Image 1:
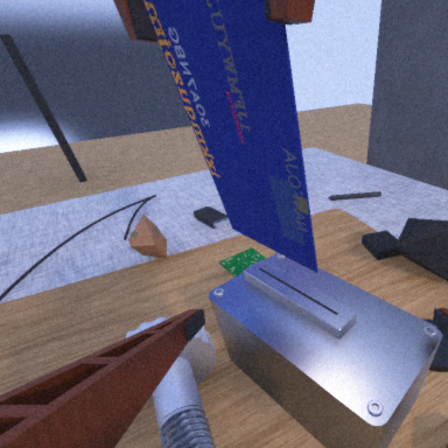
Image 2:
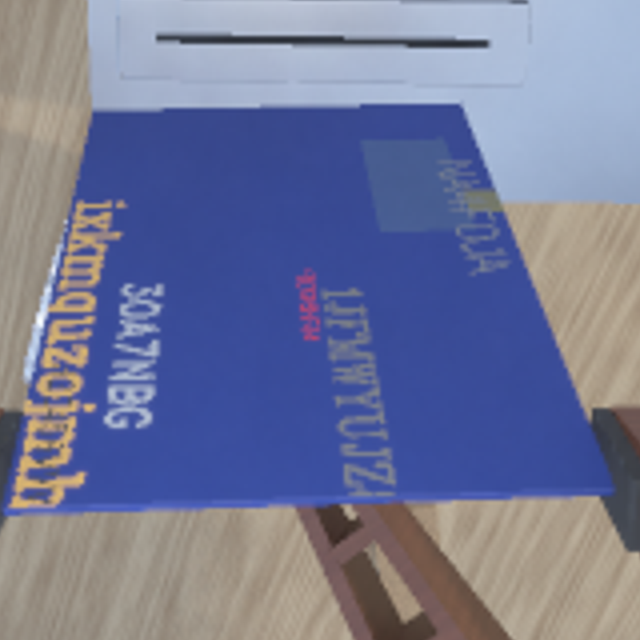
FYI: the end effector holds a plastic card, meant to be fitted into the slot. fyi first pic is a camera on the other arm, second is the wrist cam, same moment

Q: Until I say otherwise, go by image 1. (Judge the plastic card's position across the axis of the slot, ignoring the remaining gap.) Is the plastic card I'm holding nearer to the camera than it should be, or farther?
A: It's farther than it should be.
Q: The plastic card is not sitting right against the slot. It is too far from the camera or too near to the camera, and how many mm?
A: Too far from the camera, by 2.1 mm.
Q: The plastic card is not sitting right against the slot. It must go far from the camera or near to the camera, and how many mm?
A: Near to the camera, by 2.1 mm.
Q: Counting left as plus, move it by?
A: -8.9 mm
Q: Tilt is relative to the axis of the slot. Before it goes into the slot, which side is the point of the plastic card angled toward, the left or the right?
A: It's angled toward the right.
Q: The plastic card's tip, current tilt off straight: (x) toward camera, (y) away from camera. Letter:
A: y
